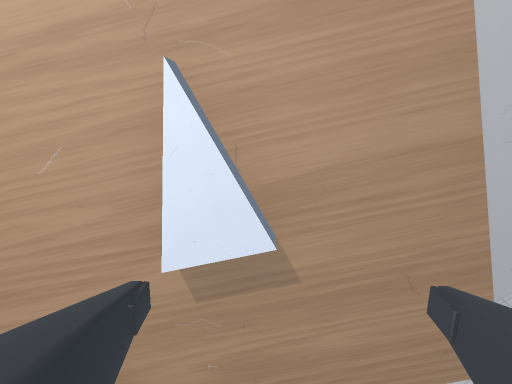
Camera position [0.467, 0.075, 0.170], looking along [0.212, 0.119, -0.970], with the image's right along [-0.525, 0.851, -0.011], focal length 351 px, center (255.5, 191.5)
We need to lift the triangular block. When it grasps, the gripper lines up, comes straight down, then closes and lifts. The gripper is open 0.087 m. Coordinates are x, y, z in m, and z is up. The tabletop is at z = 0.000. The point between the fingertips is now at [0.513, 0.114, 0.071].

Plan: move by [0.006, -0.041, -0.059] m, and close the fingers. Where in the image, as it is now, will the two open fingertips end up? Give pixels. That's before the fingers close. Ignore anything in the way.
[104, 195] and [290, 198]

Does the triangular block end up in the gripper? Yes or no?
Yes
